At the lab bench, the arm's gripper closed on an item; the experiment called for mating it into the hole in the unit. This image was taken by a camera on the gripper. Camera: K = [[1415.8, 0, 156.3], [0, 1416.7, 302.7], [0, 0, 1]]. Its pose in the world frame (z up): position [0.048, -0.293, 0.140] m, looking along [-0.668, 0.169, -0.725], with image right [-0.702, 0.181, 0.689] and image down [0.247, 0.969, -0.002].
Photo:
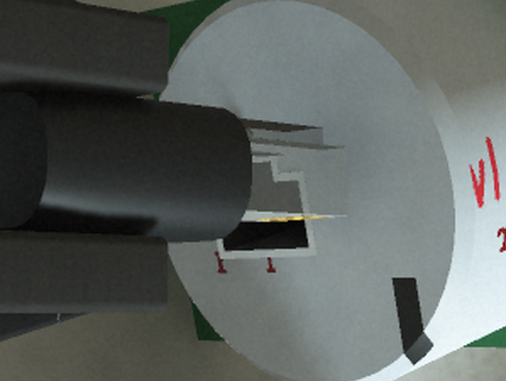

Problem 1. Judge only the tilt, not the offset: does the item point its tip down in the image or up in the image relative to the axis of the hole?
Down
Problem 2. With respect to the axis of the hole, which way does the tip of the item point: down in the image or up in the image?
Down
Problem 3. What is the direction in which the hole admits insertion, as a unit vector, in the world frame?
[-1.00, 0.00, 0.00]
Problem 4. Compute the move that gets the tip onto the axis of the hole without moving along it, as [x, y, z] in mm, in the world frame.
[0.0, 3.5, -10.6]
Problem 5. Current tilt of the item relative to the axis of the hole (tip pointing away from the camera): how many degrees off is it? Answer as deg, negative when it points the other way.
-2
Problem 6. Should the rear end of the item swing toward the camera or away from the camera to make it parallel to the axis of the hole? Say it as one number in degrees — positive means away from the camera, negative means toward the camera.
-2
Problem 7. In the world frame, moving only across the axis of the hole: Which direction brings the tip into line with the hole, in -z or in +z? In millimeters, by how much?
-z, 11 mm
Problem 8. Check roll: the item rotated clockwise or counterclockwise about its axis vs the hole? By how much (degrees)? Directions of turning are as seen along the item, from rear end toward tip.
0°
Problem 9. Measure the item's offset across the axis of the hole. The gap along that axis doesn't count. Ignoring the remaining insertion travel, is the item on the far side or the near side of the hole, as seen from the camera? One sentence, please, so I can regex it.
It is on the near side.
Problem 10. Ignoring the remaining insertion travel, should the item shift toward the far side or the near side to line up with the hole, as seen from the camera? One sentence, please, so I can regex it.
It should shift toward the far side.
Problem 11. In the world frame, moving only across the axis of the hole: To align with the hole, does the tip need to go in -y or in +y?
+y
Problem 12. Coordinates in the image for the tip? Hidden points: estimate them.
(306,185)
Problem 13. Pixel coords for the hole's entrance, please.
(260,216)
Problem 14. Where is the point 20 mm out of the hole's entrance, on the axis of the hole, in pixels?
(125,259)
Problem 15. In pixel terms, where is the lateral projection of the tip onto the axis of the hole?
(234,224)
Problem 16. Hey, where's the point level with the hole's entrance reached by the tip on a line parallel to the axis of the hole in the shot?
(332,177)
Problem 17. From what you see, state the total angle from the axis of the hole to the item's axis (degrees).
15°
